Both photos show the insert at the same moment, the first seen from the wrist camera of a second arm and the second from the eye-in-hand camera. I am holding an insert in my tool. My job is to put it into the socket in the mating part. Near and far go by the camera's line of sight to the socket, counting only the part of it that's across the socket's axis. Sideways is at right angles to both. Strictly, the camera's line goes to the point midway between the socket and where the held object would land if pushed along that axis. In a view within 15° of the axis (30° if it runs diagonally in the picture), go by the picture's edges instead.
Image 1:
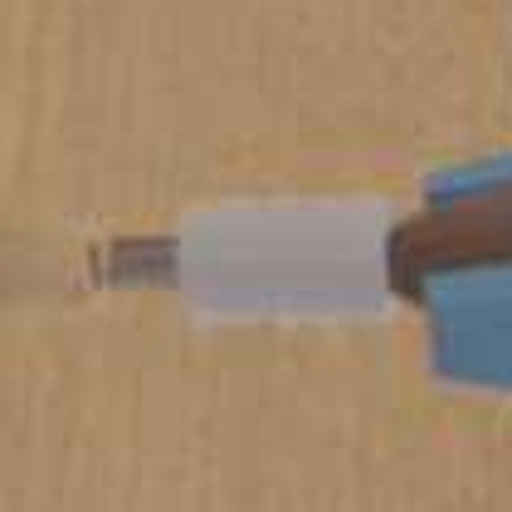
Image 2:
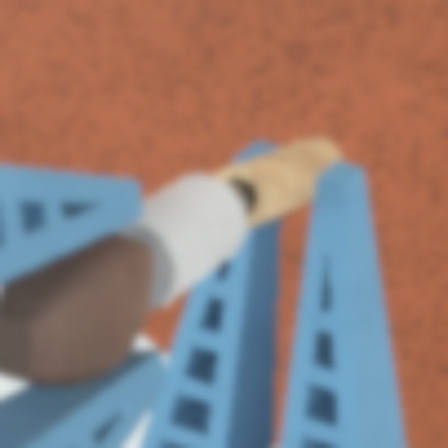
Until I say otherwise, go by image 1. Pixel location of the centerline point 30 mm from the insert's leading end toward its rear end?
(480, 258)

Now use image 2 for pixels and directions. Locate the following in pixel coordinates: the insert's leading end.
(231, 200)

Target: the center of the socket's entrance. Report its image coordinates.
(237, 198)

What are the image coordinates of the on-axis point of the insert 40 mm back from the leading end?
(41, 328)

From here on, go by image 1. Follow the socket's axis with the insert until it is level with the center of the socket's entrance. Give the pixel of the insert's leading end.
(96, 263)

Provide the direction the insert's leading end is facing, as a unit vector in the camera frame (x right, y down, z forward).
[-0.94, 0.06, 0.35]

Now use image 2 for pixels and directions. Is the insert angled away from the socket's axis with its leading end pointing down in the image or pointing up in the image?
Up

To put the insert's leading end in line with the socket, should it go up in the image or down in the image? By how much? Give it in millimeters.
0.0 mm

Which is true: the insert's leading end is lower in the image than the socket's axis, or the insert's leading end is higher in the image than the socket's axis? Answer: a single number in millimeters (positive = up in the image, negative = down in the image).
0.0

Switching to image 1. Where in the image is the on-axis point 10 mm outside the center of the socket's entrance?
(213, 255)

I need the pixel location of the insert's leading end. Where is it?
(114, 262)

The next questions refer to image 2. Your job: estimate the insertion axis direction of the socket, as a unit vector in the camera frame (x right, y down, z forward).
[0.44, -0.09, 0.89]

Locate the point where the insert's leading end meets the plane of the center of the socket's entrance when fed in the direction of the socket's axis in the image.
(237, 197)

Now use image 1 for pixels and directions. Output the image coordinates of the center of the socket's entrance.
(96, 264)

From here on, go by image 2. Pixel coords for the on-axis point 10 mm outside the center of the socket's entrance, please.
(196, 214)
